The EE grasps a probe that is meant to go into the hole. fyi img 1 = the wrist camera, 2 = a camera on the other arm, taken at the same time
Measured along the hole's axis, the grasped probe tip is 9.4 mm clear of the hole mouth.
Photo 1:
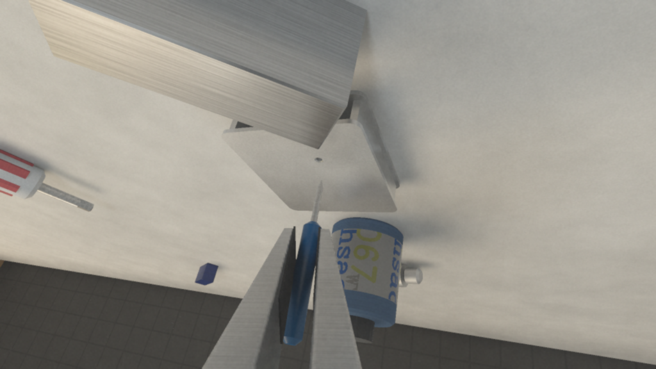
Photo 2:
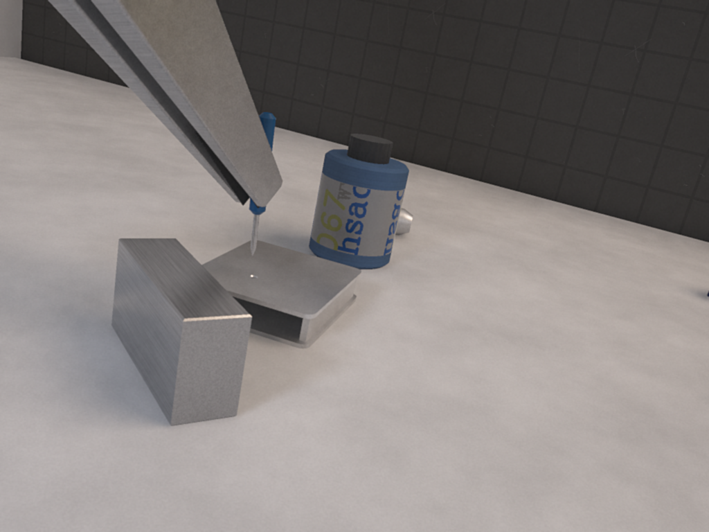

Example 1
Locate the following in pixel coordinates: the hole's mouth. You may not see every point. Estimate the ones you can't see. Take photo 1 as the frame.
(318, 160)
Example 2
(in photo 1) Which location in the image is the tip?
(321, 180)
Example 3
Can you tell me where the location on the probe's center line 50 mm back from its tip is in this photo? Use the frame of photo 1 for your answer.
(298, 300)
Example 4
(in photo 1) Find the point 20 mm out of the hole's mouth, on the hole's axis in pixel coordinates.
(309, 201)
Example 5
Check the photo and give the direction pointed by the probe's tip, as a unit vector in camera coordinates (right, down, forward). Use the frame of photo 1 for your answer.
[0.16, -0.86, 0.49]
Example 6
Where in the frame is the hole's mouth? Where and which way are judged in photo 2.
(253, 276)
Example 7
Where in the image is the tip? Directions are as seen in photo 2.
(252, 255)
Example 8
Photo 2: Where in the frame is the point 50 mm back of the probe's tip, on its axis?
(263, 147)
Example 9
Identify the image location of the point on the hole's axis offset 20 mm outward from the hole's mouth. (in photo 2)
(260, 235)
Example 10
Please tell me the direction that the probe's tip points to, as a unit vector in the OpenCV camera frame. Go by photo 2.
[-0.15, 0.93, 0.32]
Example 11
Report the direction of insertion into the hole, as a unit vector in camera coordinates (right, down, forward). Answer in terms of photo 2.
[-0.18, 0.93, 0.32]
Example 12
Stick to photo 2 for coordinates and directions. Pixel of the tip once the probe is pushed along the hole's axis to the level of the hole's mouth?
(249, 274)
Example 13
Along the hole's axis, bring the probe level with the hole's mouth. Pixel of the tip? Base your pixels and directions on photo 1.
(325, 161)
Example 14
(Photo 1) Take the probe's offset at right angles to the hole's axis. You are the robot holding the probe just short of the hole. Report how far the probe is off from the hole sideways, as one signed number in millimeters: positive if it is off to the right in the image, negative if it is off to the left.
+3.1 mm
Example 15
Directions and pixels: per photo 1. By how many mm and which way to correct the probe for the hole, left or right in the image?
3.1 mm left
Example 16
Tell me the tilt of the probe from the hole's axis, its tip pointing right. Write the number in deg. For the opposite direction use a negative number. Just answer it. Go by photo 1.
-1
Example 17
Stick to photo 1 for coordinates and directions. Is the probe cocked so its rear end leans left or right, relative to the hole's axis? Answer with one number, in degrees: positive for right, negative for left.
+1
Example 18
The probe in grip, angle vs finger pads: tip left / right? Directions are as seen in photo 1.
right
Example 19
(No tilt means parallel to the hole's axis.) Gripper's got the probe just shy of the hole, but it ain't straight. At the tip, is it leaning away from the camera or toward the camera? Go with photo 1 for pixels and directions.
Away
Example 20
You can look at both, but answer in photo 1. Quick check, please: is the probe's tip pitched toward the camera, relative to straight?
No
